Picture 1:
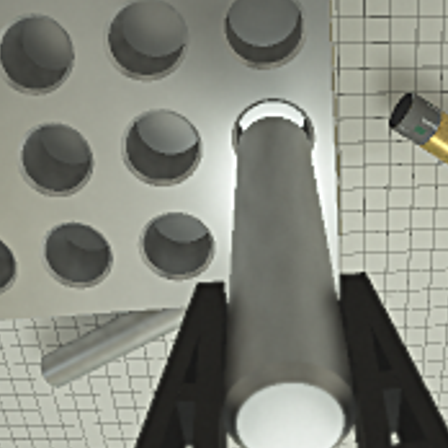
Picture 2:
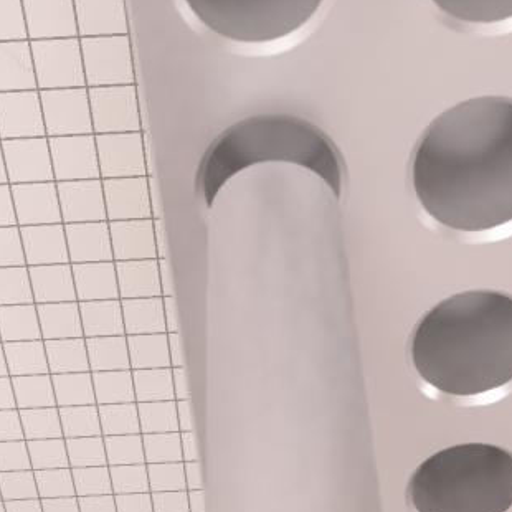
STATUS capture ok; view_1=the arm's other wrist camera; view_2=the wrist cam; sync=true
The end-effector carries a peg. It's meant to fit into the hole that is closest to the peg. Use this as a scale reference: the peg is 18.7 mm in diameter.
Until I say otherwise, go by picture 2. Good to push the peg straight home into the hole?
Yes. It's lined up and straight, so slide it straight in.
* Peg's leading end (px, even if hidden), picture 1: [273, 147]
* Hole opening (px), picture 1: [273, 138]
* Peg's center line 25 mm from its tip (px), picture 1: [275, 186]
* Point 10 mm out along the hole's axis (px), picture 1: [274, 152]
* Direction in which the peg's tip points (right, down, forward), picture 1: [-0.02, -0.52, 0.85]
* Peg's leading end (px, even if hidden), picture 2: [274, 216]
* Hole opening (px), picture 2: [272, 190]
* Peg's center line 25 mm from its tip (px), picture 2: [281, 316]
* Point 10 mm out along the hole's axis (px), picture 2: [274, 225]
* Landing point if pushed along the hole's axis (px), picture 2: [273, 191]
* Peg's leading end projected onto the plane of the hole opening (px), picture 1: [272, 138]
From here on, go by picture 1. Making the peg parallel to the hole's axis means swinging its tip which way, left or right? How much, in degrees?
0°
